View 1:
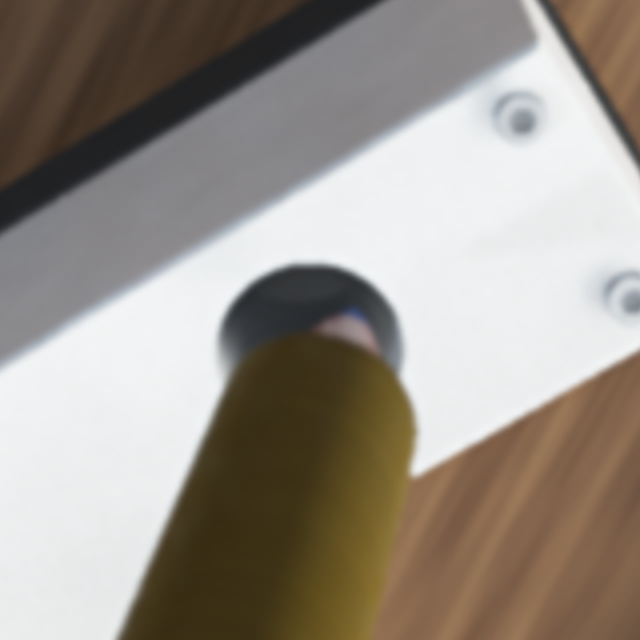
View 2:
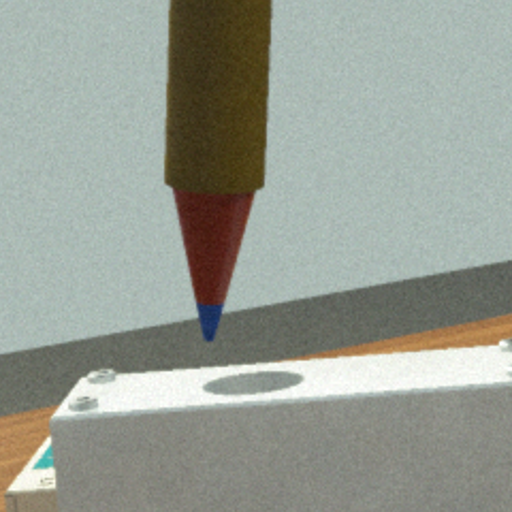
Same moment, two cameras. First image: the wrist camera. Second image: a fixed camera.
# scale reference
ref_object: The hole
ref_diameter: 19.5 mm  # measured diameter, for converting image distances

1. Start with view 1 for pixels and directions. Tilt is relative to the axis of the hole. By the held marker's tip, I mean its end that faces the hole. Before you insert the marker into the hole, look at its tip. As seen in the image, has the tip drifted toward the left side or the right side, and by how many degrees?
The right side, 9 degrees

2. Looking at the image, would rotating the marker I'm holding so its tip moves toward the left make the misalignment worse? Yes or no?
No

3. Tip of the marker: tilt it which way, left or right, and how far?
9° to the left

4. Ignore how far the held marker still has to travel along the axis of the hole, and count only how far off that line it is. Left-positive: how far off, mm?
-4.7 mm

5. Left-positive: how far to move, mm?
4.7 mm

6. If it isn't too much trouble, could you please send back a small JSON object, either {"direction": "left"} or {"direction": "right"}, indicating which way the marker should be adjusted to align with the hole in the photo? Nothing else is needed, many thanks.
{"direction": "left"}

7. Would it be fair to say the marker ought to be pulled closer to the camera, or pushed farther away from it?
pushed

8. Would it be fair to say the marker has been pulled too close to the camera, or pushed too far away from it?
pulled

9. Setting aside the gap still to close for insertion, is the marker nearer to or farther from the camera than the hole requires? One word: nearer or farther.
nearer
